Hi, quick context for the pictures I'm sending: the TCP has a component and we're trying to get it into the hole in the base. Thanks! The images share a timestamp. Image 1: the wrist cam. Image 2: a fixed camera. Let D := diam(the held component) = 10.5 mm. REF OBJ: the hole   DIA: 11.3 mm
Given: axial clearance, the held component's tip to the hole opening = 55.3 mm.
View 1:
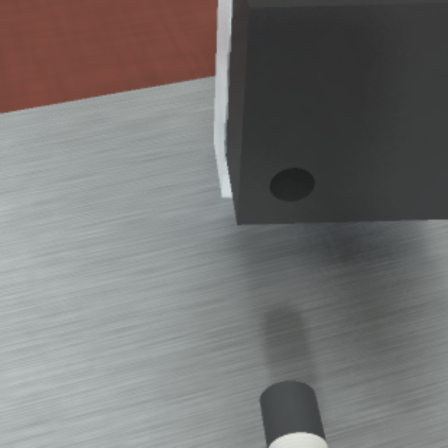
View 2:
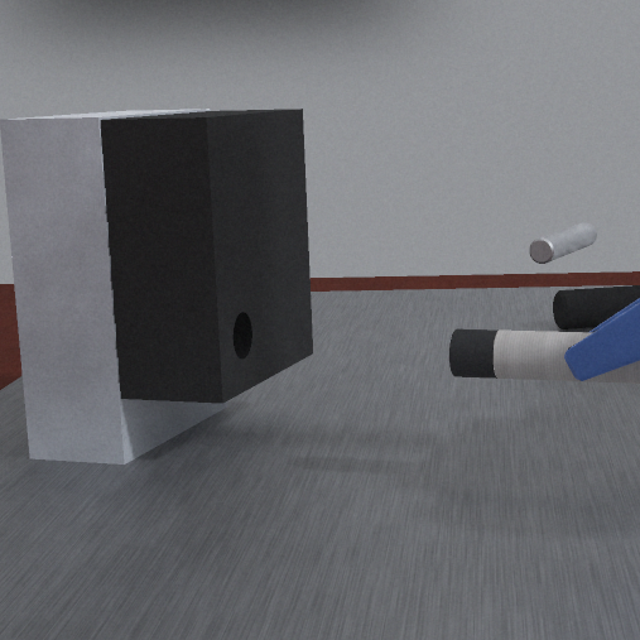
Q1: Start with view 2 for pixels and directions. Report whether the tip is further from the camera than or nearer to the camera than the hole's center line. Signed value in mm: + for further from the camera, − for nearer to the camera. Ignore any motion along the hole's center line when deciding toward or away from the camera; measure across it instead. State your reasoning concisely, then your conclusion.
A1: View 2: tip at (454, 352), hole at (242, 335)
View 1: tip at (287, 396), hole at (292, 184)
Let g be the gap along the axis, d the offset away from view 2's camera, and s the offset downward in view 2
s ≈ 2.4 mm
In view 2 it looks 46.2 mm out along the axis: 0.92 g + 0.4 d = 46.2
In view 1 it looks -10.9 mm across the axis (right is positive): 0.89 d - 0.45 s = -10.9
Solving: g = 55.0 mm, d = -11.0 mm
Answer: -11.0

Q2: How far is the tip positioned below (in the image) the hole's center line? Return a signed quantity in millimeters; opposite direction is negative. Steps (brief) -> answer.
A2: Tip at (454, 352), hole at (242, 335)
Gap along the axis ≈ 55.3 mm
Pushed straight in, it lands at (223, 345)
Its miss has a component of 10.4 px toward the bottom of the picture
Scale that way ≈ 4.26 px/mm
Offset = 10.4 / 4.26 = 2.4 mm
Answer: 2.4
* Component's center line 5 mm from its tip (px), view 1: (292, 422)
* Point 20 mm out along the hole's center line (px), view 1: (308, 247)
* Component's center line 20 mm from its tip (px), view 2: (544, 355)
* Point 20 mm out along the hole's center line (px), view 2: (321, 338)
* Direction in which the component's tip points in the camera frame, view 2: [-0.95, -0.04, 0.30]
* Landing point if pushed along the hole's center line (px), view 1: (247, 186)

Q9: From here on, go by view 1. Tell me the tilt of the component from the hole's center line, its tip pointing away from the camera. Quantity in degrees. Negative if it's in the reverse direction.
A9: 0
